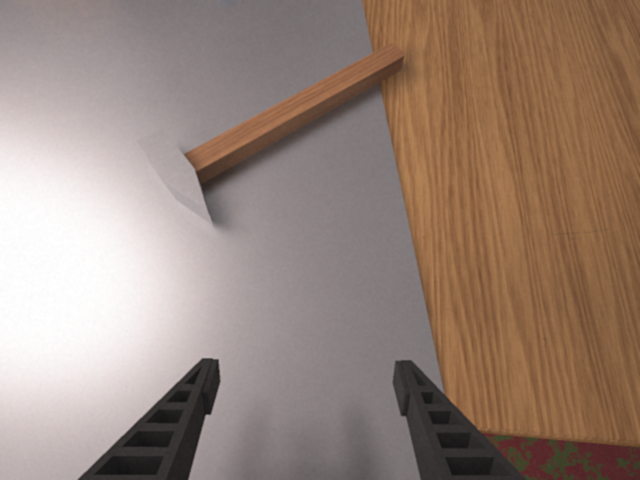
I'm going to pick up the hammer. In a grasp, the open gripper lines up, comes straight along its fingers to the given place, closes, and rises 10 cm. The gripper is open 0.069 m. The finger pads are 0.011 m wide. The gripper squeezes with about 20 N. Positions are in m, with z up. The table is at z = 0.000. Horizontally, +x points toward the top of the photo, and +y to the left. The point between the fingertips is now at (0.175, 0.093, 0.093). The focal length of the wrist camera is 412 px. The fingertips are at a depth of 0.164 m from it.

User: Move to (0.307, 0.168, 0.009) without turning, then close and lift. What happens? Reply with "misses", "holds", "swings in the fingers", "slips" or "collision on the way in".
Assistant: holds
